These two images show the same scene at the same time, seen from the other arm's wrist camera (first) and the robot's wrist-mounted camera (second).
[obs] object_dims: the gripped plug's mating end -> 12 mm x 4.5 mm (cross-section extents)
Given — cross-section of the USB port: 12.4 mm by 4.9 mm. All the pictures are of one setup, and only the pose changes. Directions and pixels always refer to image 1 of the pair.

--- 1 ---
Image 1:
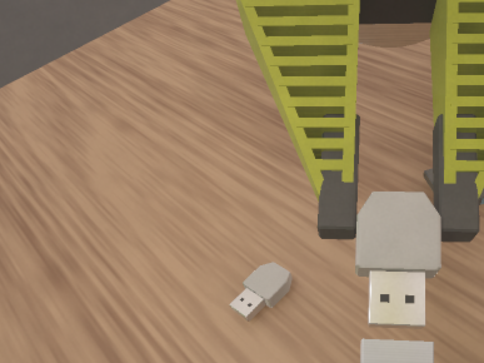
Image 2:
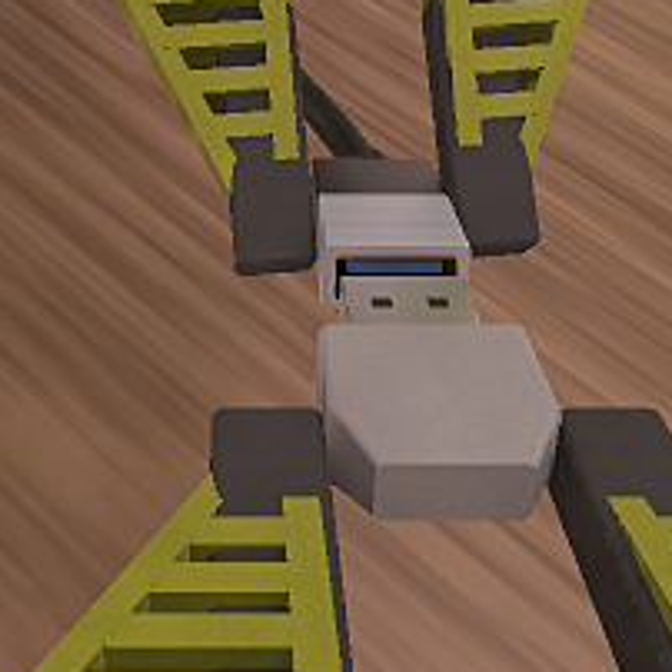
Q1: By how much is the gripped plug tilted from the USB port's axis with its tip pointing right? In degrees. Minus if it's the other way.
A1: 0
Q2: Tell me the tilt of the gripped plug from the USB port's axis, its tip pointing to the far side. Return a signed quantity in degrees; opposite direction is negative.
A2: 0
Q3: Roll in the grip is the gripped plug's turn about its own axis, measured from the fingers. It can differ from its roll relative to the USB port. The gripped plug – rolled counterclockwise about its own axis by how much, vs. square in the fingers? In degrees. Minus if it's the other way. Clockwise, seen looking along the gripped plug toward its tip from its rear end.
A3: 0
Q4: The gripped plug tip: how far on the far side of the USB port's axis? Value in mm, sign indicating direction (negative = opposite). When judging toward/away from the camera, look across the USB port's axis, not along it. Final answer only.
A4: 0
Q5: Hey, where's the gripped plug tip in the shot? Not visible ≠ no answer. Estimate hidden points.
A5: (395, 326)
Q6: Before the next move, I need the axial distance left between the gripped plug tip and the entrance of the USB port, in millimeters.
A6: 3

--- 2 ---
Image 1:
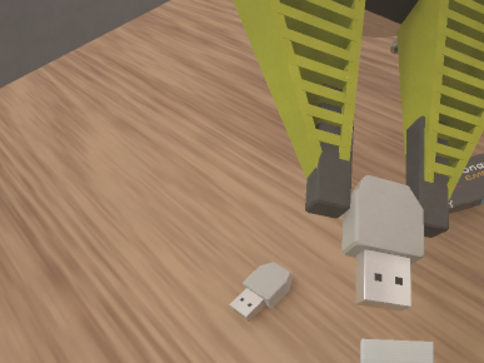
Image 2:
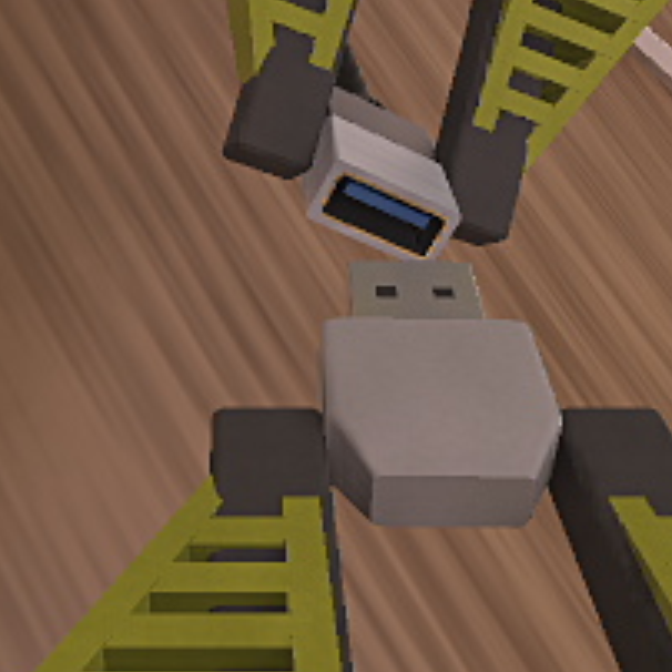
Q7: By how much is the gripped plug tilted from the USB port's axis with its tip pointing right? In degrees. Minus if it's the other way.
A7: 1
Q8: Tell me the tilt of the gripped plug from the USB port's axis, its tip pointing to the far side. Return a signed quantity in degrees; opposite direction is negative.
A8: -3
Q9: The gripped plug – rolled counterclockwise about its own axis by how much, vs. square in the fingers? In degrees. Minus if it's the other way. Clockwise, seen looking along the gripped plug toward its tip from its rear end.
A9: 0
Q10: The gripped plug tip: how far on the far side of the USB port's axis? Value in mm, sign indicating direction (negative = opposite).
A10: 2
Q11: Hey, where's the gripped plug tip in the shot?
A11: (383, 306)
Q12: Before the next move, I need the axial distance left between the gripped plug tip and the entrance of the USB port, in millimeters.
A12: 8

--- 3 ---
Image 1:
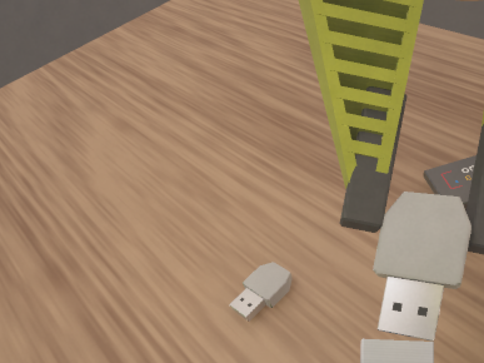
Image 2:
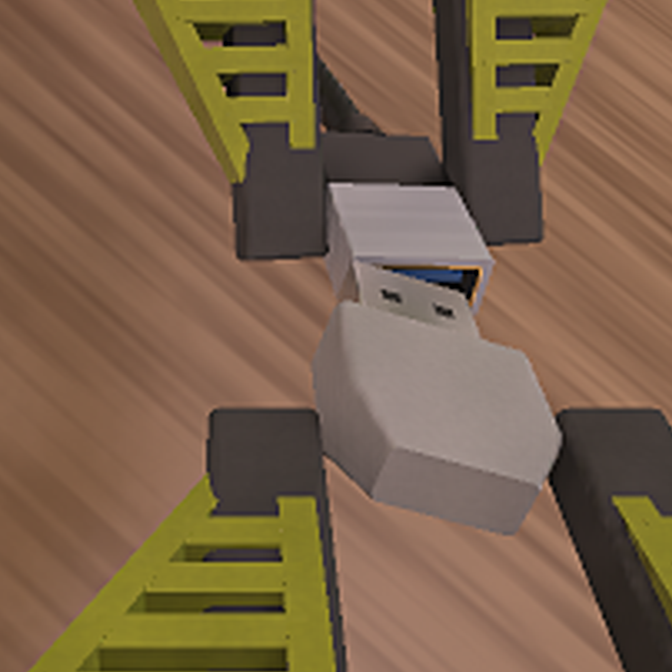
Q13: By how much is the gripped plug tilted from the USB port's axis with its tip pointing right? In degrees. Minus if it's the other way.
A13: -10
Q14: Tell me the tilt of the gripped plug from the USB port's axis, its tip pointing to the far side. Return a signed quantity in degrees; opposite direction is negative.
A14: 9
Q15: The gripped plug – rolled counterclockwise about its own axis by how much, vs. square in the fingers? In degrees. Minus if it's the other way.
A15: -18
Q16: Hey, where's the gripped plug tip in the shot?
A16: (405, 335)
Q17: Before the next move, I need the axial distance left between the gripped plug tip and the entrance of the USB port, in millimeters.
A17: 1

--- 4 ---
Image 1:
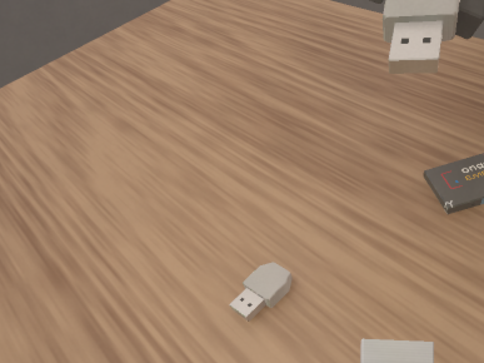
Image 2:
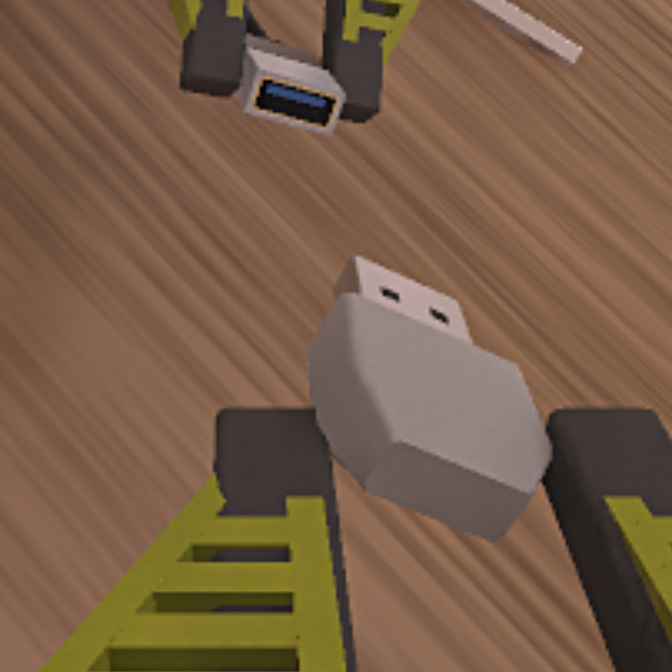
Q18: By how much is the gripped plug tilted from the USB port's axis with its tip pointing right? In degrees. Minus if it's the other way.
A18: -7
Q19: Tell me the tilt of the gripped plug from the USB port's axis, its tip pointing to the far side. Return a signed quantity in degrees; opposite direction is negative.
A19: -5
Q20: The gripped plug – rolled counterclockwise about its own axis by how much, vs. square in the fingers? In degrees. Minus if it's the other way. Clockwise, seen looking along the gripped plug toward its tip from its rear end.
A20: -26
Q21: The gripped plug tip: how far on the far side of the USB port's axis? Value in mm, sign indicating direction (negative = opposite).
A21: 0
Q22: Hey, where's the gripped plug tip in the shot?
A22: (412, 66)
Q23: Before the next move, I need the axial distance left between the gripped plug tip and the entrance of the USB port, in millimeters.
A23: 68
